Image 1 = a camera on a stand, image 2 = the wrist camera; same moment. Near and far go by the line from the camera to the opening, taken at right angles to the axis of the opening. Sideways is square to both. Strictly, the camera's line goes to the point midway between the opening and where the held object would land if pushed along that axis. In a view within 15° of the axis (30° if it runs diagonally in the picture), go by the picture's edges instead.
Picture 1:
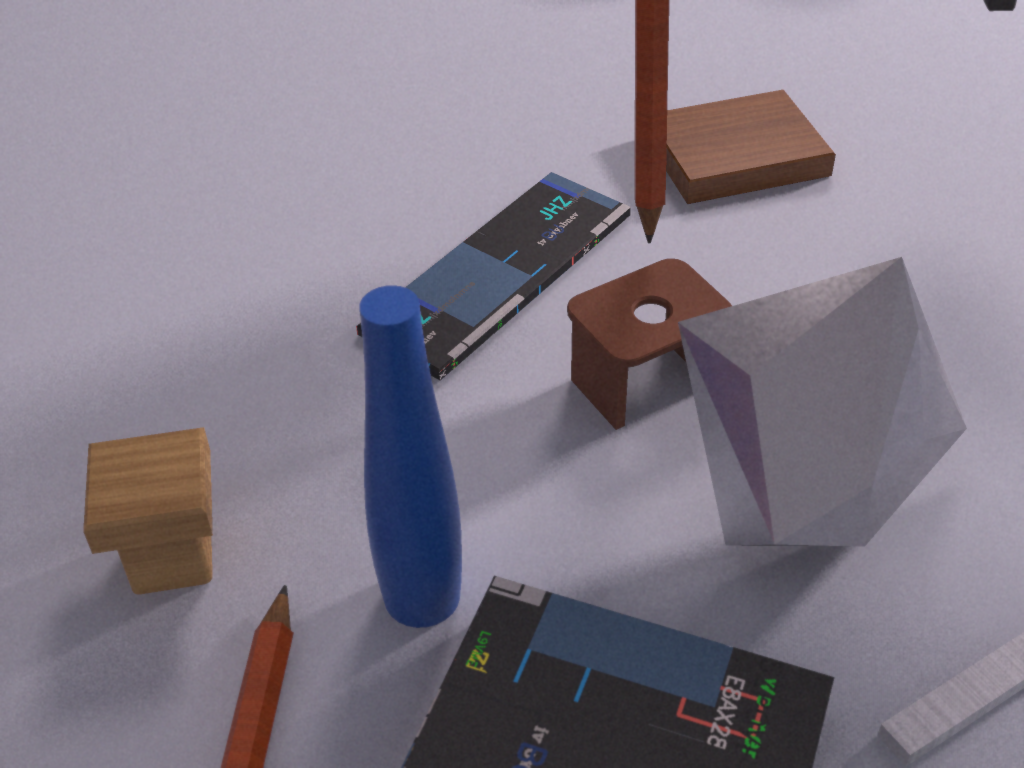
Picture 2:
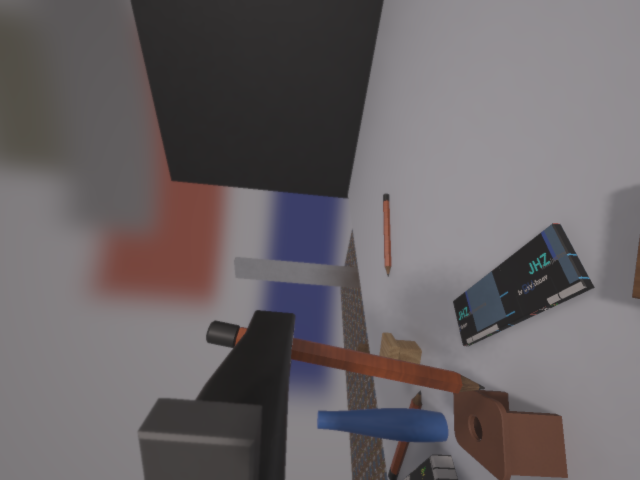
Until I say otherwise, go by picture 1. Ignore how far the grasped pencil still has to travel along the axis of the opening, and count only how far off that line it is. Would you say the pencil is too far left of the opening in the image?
Yes

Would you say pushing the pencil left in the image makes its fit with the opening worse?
Yes

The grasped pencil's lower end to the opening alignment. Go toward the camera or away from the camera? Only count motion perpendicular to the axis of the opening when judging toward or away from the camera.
Toward

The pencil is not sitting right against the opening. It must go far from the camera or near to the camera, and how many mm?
Near to the camera, by 25 mm.

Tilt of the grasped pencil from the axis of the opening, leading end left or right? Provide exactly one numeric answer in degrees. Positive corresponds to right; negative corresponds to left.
3

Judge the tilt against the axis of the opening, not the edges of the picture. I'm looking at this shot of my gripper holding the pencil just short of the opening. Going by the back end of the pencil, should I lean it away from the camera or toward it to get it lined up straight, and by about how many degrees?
Toward the camera, 7°

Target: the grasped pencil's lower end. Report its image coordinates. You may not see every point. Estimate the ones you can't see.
[649, 242]

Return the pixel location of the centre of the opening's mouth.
[652, 309]

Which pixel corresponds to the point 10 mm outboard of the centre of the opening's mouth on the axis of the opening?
[654, 281]

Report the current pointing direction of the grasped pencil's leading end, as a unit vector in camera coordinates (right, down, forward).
[0.05, 0.79, 0.61]

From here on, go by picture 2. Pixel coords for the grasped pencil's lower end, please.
[484, 388]

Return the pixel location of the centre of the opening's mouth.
[474, 427]

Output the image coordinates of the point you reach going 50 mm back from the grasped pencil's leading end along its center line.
[377, 365]

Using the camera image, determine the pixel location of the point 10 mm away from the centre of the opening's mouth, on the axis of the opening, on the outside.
[454, 426]

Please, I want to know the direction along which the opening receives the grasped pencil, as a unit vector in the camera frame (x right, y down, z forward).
[0.99, 0.09, 0.05]

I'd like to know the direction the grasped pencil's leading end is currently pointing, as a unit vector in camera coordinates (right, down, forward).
[0.97, 0.23, 0.06]

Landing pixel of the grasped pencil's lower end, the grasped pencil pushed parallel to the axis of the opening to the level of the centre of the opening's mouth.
[490, 388]

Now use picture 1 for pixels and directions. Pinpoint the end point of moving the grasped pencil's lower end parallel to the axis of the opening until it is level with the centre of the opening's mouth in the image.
[648, 251]
